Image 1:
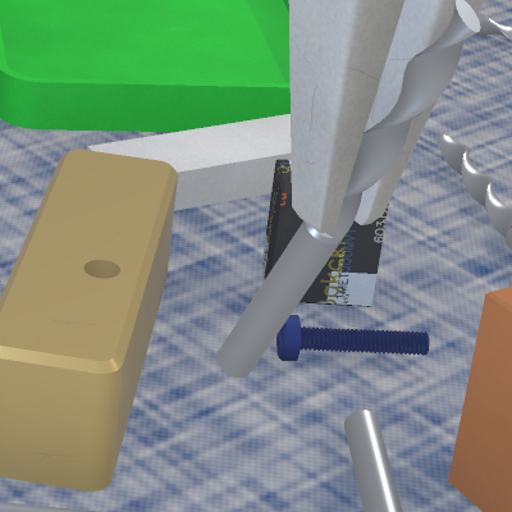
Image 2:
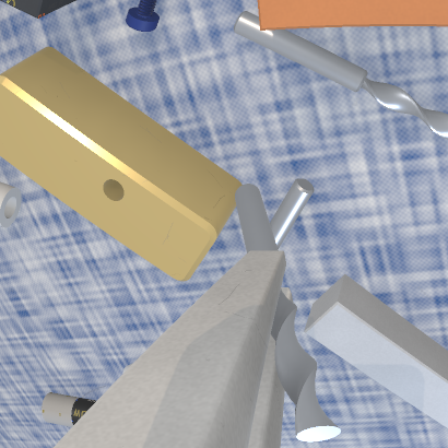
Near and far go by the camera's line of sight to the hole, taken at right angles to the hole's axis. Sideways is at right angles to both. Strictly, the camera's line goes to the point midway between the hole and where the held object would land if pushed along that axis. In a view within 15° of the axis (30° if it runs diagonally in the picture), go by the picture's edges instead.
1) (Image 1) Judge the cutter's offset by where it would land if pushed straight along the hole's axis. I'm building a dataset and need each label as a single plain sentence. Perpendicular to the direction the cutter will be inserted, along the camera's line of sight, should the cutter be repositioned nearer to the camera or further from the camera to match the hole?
It should be repositioned further from the camera.
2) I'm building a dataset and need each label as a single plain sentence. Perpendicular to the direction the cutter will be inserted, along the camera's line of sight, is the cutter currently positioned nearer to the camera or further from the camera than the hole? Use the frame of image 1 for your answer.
It is positioned nearer to the camera.
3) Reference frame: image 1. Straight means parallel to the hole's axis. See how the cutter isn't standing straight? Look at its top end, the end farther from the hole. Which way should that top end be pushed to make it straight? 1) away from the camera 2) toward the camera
1
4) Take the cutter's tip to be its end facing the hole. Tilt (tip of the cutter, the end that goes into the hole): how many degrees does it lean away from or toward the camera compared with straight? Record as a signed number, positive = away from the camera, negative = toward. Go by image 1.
18°
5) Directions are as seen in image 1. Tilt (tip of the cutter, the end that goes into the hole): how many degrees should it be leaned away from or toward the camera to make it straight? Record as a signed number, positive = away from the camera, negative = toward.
-18°
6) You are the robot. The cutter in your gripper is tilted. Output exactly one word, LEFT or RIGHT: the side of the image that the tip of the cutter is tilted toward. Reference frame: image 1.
LEFT
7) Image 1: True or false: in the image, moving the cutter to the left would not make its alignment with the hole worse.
True
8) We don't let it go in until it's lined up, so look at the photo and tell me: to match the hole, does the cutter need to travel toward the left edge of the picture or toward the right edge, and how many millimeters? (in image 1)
Toward the left edge, 25 mm
